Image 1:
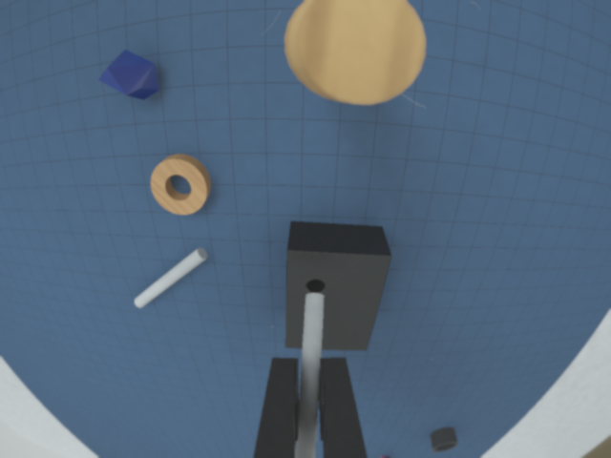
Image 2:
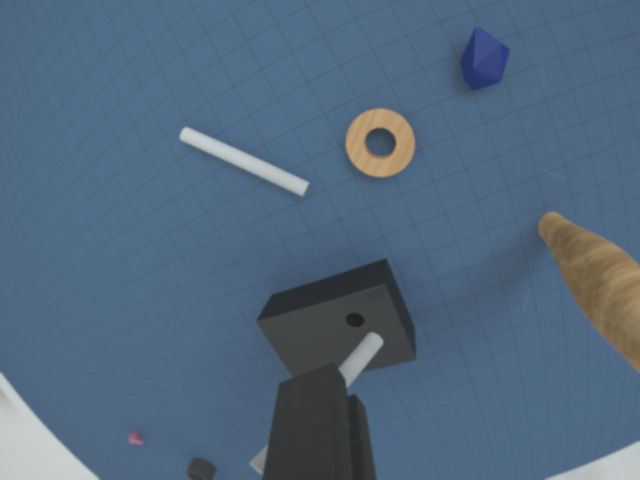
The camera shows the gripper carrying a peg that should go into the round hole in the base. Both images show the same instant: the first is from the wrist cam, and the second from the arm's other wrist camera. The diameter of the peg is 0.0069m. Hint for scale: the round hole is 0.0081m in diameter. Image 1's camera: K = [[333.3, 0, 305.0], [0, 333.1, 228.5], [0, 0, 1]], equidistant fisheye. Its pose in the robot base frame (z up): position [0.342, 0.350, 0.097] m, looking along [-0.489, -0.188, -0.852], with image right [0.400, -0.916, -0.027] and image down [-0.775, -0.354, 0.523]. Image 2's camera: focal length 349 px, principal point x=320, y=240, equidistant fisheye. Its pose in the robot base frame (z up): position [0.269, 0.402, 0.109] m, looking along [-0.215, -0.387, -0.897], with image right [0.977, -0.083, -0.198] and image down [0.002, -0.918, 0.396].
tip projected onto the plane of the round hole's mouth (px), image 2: x=378, y=312
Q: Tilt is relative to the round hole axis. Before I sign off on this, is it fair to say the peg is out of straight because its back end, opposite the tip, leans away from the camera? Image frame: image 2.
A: Yes
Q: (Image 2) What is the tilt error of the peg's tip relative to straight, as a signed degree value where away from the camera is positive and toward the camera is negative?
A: -15°
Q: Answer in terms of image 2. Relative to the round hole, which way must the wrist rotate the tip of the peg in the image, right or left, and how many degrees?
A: Left, 26 degrees
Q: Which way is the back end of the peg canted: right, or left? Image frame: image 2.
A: It's canted left.
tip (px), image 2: x=375, y=339
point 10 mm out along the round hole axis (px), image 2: x=351, y=335
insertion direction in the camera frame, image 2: [0.20, -0.40, 0.90]
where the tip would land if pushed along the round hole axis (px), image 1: x=315, y=266
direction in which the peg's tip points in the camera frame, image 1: [0.06, -0.88, 0.48]
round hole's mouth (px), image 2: x=354, y=321
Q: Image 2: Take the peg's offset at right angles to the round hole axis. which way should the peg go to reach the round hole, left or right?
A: left
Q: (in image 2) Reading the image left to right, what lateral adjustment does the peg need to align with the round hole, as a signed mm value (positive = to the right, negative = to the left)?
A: -9.6 mm
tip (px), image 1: x=314, y=295
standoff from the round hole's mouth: 18.1 mm
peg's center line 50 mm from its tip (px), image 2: x=290, y=436
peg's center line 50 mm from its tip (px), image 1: x=307, y=428
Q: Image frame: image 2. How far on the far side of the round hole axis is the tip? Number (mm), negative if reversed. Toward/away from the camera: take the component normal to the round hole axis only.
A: -6.4
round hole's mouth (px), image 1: x=315, y=287
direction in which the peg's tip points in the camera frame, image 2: [0.62, -0.49, 0.61]
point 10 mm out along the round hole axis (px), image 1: x=315, y=302
